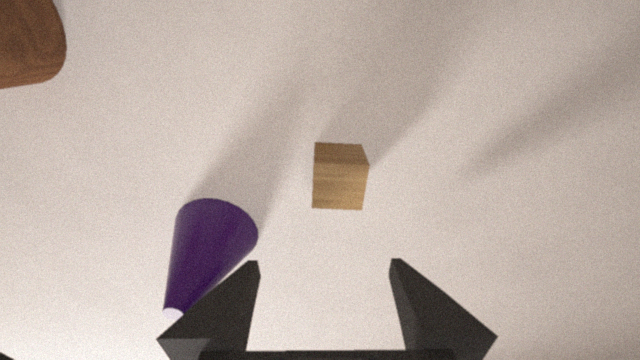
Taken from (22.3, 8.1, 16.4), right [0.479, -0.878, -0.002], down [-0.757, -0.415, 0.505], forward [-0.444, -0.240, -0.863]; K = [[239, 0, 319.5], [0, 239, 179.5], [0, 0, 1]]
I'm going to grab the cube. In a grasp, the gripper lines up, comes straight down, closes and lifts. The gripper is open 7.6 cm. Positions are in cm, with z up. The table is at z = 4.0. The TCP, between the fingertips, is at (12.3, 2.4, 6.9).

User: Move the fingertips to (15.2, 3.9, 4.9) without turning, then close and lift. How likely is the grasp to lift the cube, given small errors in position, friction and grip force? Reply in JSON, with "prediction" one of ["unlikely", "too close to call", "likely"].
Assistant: {"prediction": "too close to call"}

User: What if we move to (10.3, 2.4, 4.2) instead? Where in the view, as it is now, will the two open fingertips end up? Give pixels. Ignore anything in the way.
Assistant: (257, 254) and (362, 252)

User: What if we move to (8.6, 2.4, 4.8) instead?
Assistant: (246, 275) and (351, 274)
